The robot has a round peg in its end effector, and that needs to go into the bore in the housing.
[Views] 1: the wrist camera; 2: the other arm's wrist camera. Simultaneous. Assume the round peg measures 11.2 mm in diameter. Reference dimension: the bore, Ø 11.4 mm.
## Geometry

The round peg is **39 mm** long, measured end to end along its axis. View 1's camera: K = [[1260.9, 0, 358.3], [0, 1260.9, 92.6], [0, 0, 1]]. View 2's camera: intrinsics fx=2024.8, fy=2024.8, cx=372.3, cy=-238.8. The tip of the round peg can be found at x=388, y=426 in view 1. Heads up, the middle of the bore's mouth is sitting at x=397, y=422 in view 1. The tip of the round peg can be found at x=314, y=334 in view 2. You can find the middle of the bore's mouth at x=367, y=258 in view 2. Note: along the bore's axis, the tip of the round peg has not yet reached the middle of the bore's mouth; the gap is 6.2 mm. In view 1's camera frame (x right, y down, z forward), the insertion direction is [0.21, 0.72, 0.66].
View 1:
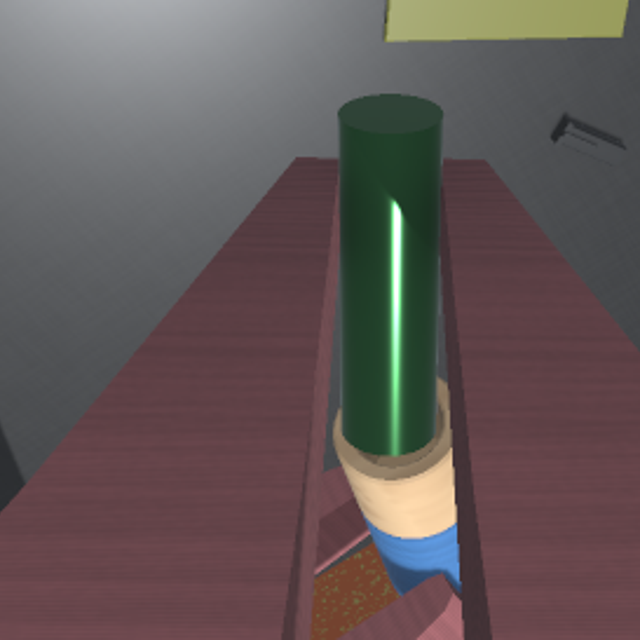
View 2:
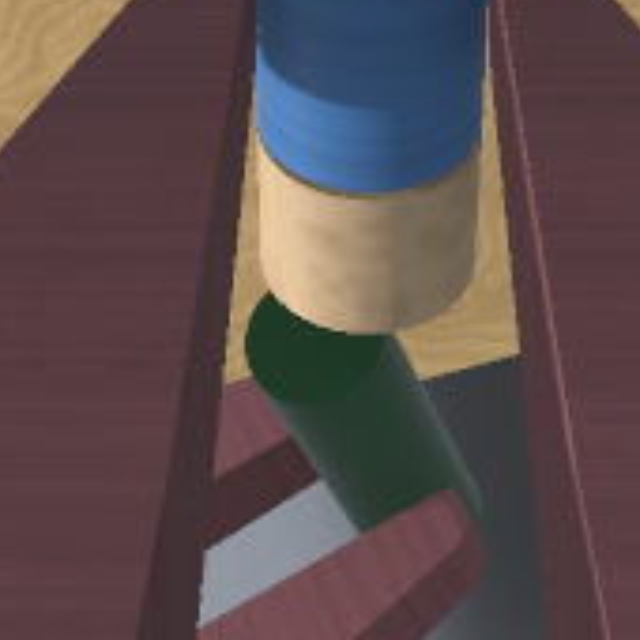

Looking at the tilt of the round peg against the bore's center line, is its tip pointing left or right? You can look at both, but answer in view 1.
Left
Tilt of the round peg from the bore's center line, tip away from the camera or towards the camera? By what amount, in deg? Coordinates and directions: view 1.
Towards, 18°
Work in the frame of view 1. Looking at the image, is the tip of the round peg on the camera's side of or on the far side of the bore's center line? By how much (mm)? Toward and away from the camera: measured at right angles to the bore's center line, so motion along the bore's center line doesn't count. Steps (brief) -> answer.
View 1: tip at x=388, y=426, bore at x=397, y=422
View 2: tip at x=314, y=334, bore at x=367, y=258
Let g be the gap along the axis, d the offset away from view 1's camera, and s the offset to the right in view 1
s ≈ -1.1 mm
In view 1 it looks 0.0 mm out along the axis: 0.57 g + 0.82 d + 0.01 s = 0.0
In view 2 it looks 5.8 mm out along the axis: 0.73 g - 0.12 d - 0.68 s = 5.8
Solving: g = 6.2 mm, d = -4.3 mm
=> Camera's side, 4.3 mm
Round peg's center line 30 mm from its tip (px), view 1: x=390, y=194
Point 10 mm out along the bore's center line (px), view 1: x=380, y=375
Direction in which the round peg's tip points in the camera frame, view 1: [0.00, 0.93, 0.36]
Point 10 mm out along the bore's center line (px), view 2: x=366, y=353
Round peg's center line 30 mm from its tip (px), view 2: x=399, y=478
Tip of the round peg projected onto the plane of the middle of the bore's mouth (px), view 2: x=314, y=275
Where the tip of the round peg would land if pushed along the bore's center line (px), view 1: x=398, y=454
